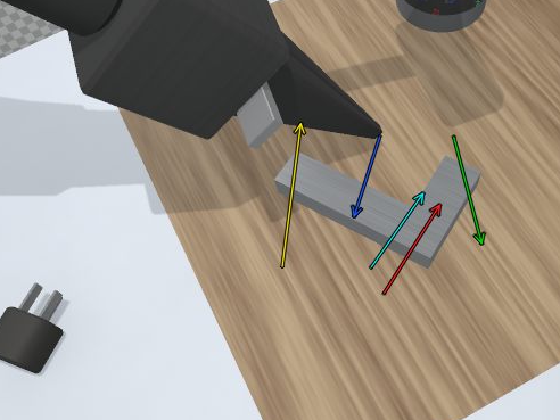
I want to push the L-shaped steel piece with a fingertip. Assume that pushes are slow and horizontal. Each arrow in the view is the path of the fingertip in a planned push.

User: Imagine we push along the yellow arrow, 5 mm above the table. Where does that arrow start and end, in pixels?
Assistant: From [282, 266] to [300, 123]

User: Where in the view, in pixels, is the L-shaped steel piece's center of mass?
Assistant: [384, 204]

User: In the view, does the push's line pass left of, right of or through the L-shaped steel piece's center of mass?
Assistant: Left of it

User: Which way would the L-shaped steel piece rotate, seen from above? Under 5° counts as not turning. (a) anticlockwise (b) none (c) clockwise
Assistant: c
